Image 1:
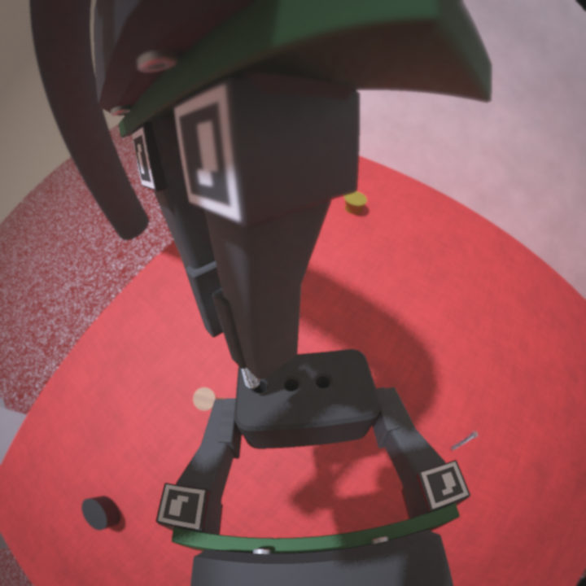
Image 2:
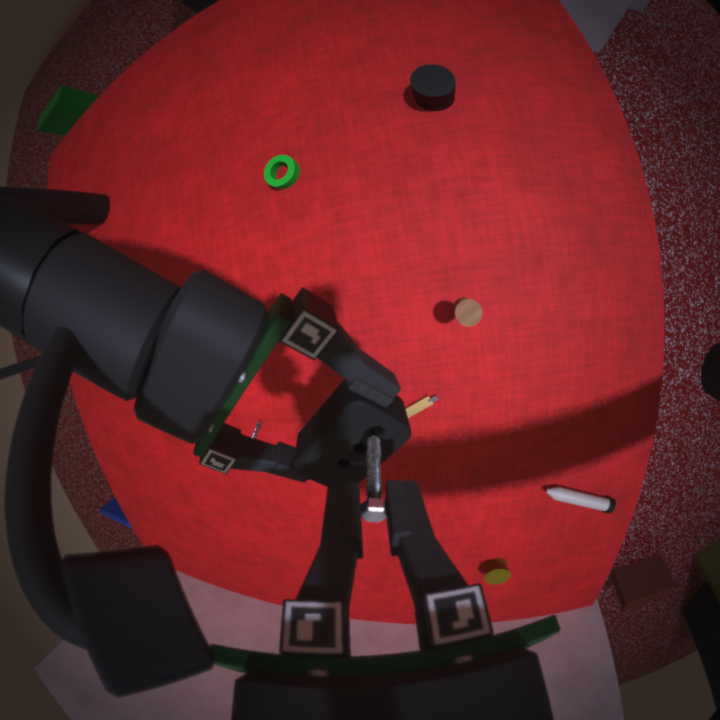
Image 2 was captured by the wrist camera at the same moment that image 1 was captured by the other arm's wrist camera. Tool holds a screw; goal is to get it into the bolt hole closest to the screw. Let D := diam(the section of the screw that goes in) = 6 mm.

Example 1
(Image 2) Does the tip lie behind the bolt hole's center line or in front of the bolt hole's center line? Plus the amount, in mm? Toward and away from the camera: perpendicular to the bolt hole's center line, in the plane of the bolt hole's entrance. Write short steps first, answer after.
Image 2: tip at (373, 440), bolt hole at (376, 432)
Image 1: tip at (252, 382), bolt hole at (259, 385)
Let g be the gap along the axis, d the offset away from image 2's camera, and s the offset to the right in image 2
s ≈ -2.0 mm
In image 2 it looks 3.5 mm out along the axis: 0.68 g + 0.74 d + 0.01 s = 3.5
In image 1 it looks -2.4 mm across the axis (right is positive): 0.85 d - 0.53 s = -2.4
Solving: g = 9.6 mm, d = -4.1 mm
Final answer: 4.1 mm in front

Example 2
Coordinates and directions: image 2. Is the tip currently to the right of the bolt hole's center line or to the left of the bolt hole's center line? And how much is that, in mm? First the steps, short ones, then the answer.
Tip at (373, 440), bolt hole at (376, 432)
Gap along the axis ≈ 9.5 mm
Pushed straight in, it lands at (371, 426)
Its miss has a component of 4.2 px to the left
Scale that way ≈ 2.09 px/mm
Offset = 4.2 / 2.09 = 2.0 mm
Final answer: 2.0 mm left
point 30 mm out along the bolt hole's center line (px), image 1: (248, 340)
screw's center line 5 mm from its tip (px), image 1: (251, 375)
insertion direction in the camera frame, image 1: [0.05, 0.79, 0.61]
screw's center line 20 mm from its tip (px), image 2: (373, 474)
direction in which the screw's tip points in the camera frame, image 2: [0.04, -0.49, 0.87]
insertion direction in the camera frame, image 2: [-0.03, -0.49, 0.87]
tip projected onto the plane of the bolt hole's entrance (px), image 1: (255, 394)
